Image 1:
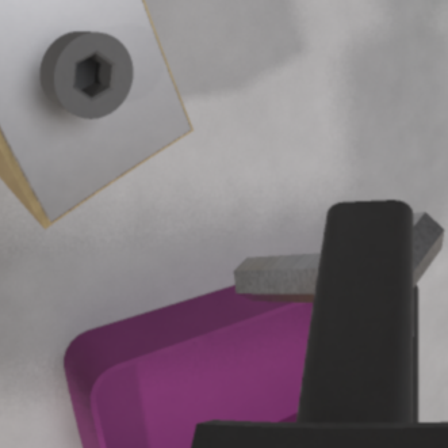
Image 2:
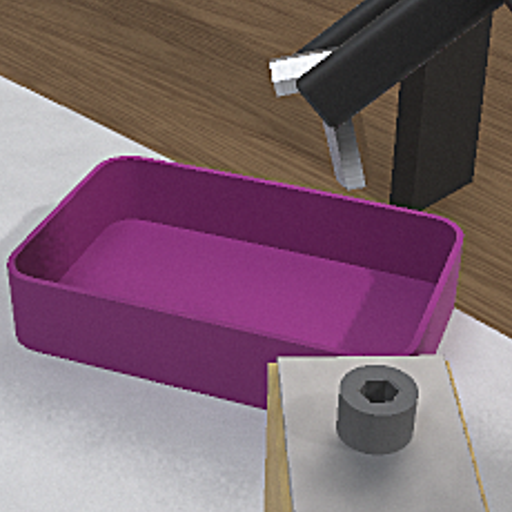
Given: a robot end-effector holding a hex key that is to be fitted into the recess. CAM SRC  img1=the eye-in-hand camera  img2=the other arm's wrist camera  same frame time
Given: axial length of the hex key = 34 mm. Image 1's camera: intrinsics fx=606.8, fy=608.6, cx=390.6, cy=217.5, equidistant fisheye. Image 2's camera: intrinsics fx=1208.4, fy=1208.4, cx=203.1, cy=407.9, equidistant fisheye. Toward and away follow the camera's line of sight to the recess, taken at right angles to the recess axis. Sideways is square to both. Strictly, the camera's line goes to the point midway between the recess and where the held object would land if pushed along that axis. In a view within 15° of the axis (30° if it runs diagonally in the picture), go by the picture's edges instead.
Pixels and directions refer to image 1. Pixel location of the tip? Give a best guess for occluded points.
(248, 279)
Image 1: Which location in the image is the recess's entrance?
(94, 75)
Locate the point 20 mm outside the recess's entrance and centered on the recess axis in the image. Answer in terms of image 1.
(140, 88)
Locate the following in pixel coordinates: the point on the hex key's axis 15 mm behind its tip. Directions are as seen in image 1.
(308, 278)
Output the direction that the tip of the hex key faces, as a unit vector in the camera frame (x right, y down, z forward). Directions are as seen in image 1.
[-0.78, 0.08, 0.62]
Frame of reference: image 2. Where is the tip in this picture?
(355, 178)
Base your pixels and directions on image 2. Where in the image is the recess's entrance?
(379, 389)
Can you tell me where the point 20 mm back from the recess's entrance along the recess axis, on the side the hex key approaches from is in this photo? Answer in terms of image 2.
(388, 303)
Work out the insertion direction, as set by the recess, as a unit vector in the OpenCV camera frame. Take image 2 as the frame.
[0.01, 0.76, 0.65]
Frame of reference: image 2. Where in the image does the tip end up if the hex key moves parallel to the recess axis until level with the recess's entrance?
(347, 280)
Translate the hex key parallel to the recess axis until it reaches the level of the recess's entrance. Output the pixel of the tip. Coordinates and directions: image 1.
(178, 235)
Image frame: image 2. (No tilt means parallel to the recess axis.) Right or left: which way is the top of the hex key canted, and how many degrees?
Left, 10.6 degrees
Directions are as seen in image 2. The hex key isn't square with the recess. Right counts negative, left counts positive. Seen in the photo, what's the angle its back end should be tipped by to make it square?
-10.6°
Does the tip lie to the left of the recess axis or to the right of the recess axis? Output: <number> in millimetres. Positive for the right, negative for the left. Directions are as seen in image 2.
-8.3
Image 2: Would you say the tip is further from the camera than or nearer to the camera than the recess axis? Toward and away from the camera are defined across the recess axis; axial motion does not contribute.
further
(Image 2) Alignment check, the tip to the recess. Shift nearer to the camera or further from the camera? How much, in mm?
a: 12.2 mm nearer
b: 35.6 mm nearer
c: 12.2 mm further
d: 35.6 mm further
b
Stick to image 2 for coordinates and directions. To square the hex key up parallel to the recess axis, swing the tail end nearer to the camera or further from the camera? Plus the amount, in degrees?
further, 18.3°
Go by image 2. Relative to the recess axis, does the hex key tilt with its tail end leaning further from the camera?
no
